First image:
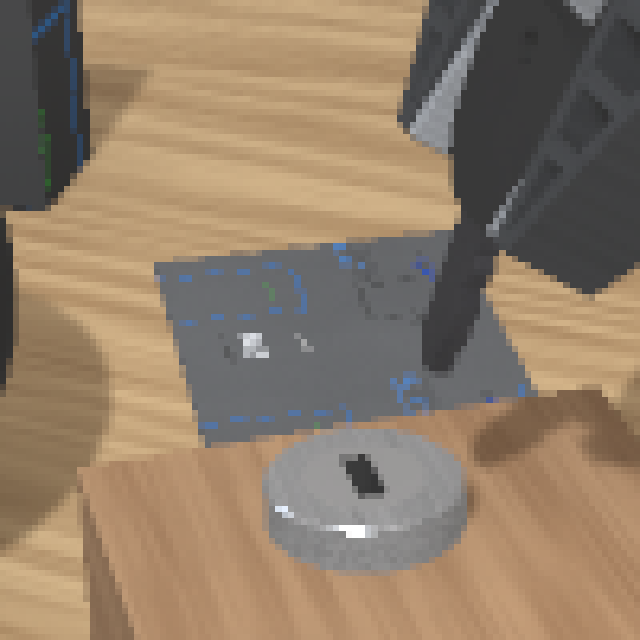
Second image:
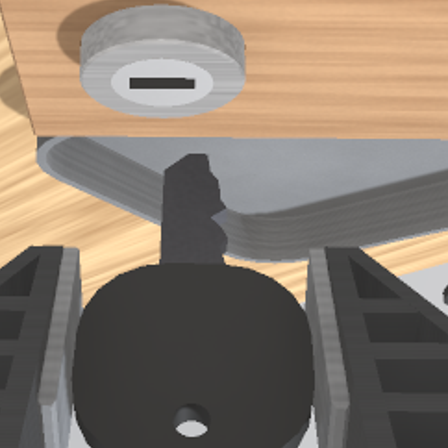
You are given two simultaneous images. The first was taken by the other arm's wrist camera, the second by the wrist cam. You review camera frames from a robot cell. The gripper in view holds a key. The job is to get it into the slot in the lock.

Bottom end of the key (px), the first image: [435, 369]
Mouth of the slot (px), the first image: [363, 476]
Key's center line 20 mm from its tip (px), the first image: [489, 209]
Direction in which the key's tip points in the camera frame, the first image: [-0.26, 0.93, 0.25]
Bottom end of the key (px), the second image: [197, 160]
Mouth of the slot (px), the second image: [162, 83]
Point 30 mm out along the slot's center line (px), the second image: [159, 286]
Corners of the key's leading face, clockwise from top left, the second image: [188, 153], [207, 154], [207, 168], [187, 167]
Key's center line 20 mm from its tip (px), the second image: [195, 282]
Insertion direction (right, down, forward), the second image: [0.01, -0.93, 0.37]
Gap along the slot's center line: 15 mm
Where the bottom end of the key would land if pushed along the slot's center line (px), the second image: [198, 56]
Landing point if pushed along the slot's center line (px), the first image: [440, 486]
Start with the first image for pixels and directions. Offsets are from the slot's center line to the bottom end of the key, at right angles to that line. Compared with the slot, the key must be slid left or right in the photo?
Left
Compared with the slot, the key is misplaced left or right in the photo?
Right
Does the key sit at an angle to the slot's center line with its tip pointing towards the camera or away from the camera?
Towards
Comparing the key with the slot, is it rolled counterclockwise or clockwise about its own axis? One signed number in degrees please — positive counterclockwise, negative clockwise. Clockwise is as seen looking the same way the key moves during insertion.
1
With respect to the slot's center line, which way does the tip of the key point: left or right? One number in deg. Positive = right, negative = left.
-19
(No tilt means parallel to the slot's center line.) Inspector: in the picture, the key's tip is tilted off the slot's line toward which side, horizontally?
Left
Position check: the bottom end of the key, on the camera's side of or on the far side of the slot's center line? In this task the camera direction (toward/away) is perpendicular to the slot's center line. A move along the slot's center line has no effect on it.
Camera's side
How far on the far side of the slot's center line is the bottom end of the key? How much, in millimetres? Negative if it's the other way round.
-3
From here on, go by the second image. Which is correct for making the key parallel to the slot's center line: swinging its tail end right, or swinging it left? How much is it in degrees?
1° right
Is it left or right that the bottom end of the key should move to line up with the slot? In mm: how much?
5 mm left
